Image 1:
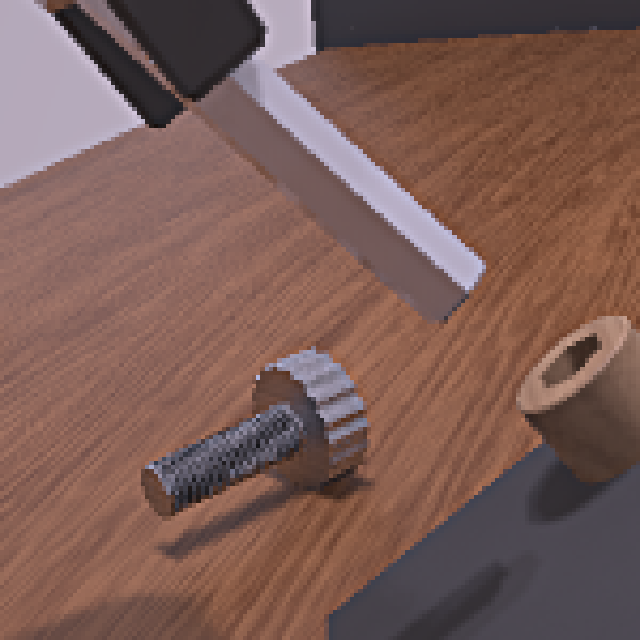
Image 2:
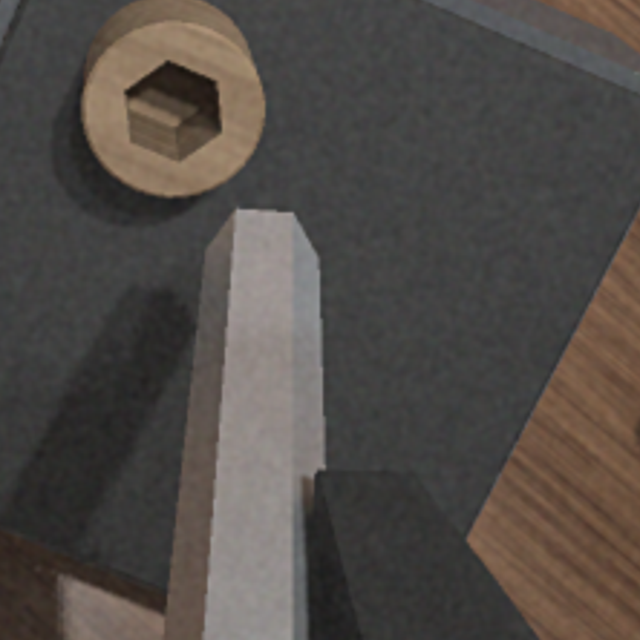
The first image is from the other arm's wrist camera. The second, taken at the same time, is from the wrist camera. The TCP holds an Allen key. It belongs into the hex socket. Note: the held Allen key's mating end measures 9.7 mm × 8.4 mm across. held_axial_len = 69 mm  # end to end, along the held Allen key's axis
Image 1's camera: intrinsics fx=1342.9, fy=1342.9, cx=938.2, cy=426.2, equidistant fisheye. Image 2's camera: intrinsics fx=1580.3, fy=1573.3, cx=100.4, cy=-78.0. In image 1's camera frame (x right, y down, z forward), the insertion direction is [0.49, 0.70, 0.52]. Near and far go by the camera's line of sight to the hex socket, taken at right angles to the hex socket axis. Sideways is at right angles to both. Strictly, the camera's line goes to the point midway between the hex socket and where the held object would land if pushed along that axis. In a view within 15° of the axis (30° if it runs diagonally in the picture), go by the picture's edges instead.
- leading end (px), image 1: [461, 297]
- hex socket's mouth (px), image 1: [569, 361]
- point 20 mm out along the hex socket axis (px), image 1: [470, 240]
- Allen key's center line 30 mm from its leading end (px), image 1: [266, 122]
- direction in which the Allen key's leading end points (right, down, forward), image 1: [0.63, 0.61, 0.48]
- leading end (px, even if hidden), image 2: [262, 251]
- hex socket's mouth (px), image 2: [173, 111]
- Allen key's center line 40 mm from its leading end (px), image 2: [249, 564]
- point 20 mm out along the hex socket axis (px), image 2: [182, 179]
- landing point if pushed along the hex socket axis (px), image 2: [245, 183]
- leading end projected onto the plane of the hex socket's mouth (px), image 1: [554, 407]
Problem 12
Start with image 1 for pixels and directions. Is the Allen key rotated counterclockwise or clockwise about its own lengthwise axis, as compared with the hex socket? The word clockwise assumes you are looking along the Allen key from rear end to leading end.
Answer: counterclockwise
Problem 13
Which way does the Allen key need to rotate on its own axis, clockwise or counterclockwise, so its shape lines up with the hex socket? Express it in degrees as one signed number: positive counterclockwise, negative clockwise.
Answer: -22
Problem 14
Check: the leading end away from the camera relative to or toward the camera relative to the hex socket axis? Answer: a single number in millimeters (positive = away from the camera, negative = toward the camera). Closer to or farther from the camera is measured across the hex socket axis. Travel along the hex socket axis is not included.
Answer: -8.8
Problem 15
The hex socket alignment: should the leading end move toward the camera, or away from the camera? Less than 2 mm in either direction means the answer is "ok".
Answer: away
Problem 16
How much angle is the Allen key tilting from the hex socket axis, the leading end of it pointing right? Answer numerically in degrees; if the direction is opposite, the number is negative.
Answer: 9
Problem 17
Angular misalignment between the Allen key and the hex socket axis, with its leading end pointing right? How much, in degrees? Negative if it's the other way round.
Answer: 9
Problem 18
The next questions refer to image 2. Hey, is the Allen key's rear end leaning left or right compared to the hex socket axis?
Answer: left
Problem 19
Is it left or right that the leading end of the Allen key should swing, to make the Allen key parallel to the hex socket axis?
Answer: left
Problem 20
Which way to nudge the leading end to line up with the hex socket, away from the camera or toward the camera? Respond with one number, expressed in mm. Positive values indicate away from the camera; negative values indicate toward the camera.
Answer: -8.5
